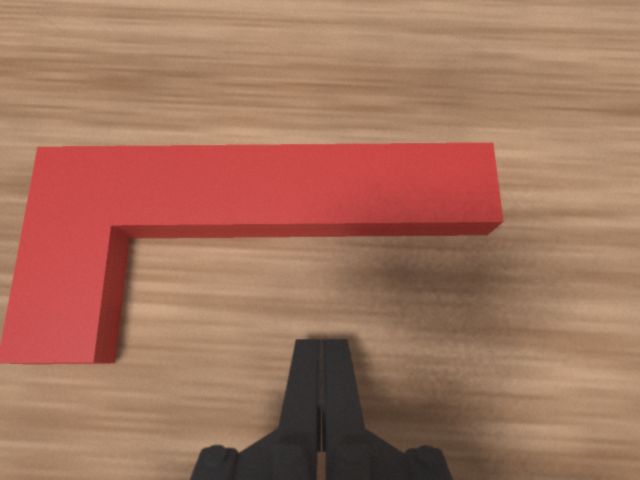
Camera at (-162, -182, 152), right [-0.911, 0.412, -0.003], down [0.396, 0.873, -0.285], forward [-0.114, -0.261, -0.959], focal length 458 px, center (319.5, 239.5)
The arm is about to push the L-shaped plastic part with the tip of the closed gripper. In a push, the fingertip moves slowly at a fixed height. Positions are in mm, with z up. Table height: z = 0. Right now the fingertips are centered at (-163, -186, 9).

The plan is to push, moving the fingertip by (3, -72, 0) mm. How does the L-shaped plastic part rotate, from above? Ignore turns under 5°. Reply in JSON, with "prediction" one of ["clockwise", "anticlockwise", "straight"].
{"prediction": "anticlockwise"}

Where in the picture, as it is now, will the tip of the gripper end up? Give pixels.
(227, 166)
